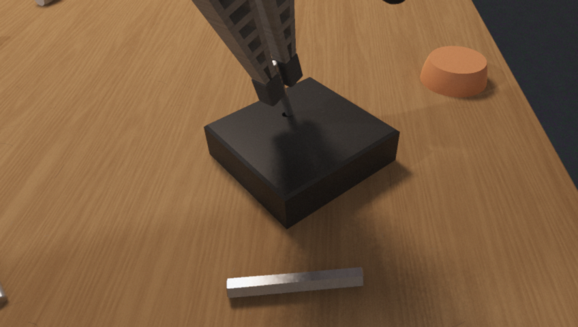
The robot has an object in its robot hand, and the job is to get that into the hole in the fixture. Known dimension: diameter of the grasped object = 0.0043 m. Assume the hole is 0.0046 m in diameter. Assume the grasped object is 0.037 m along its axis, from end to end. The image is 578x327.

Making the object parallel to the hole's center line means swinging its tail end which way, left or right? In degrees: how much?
right, 10.4°
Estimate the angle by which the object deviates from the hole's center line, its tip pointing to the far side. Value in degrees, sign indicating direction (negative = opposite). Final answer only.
10.5
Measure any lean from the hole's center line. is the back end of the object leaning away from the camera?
no
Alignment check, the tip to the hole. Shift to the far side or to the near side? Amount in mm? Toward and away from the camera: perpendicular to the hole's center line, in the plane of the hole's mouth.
far side, 0.6 mm
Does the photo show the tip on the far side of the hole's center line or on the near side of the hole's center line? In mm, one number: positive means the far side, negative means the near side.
-0.6
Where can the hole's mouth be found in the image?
(286, 114)
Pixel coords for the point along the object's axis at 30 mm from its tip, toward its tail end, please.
(276, 73)
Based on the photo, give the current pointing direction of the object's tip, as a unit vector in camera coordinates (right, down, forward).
[0.22, 0.58, 0.78]
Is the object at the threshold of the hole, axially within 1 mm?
yes
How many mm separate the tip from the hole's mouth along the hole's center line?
0.8 mm
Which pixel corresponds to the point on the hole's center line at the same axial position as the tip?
(286, 113)
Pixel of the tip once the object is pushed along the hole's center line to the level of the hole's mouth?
(289, 114)
